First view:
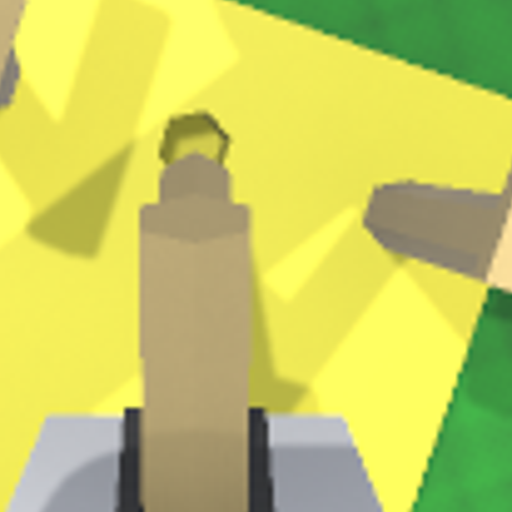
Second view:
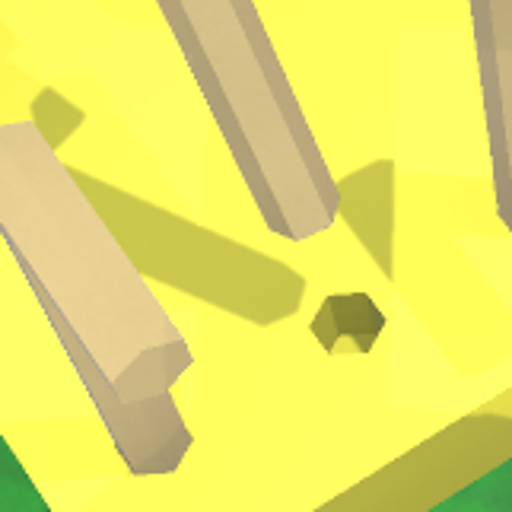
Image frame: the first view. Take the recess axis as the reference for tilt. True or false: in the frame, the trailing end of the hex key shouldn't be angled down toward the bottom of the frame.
True
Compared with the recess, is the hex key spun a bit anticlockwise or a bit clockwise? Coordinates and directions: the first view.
anticlockwise
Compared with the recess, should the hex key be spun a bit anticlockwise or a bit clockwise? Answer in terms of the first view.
clockwise
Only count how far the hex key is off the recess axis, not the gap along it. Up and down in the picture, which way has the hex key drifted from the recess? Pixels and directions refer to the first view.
Down
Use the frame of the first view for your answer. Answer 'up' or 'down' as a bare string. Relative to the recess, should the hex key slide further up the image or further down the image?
up
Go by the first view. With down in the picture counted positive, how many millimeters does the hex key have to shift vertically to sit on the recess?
-4.6 mm
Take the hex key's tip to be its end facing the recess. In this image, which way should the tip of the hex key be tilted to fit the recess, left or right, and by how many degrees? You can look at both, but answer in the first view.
Left, 5.1 degrees
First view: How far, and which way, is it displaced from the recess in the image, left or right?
1.8 mm left
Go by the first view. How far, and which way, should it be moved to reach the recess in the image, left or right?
1.8 mm right
